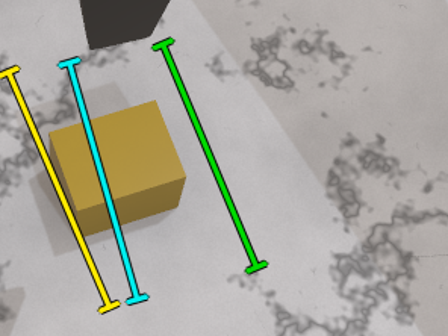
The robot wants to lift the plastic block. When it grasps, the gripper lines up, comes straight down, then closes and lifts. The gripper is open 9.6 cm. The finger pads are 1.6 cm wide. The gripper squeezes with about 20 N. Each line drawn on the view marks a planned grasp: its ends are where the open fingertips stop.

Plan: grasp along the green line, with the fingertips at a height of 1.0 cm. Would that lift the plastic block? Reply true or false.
false
